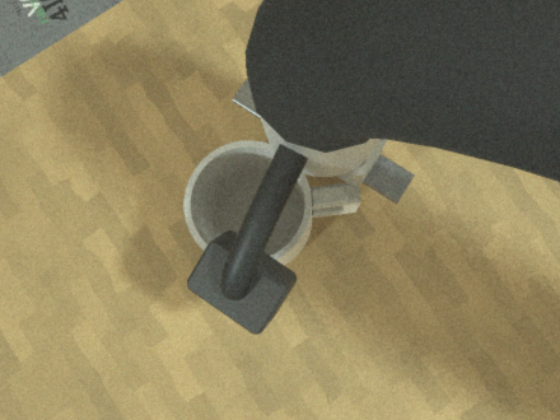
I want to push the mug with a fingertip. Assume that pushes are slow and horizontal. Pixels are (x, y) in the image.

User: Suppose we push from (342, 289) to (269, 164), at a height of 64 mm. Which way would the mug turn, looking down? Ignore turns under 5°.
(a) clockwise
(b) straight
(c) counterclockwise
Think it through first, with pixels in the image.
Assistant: In the image, it goes mostly up.
The center of mass is at (265, 211). Projected to the push's height, it's at (262, 206).
The push's line passes right of the center of mass.
Pushing up, right of the center of mass, turns it counterclockwise.
Answer: c
